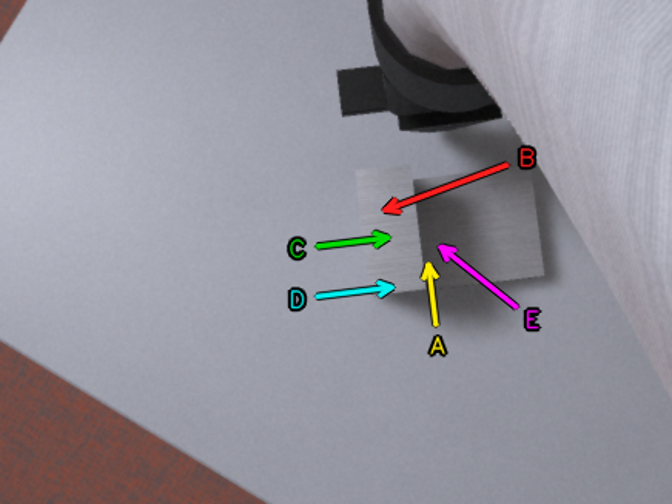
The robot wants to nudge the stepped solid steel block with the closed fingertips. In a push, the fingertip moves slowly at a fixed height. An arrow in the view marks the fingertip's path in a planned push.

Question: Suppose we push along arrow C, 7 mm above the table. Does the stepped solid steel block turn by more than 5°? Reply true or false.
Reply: false
